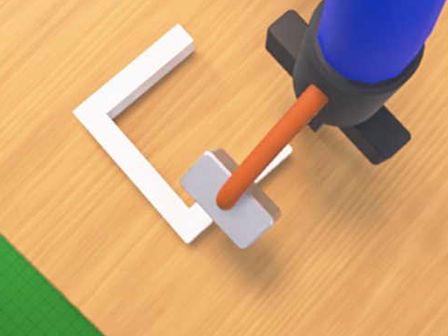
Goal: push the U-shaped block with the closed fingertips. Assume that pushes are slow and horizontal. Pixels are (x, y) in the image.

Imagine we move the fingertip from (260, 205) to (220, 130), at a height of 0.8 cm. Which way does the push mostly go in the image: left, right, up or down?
up

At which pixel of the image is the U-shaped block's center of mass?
(169, 144)

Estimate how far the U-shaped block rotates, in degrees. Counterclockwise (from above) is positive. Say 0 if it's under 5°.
20
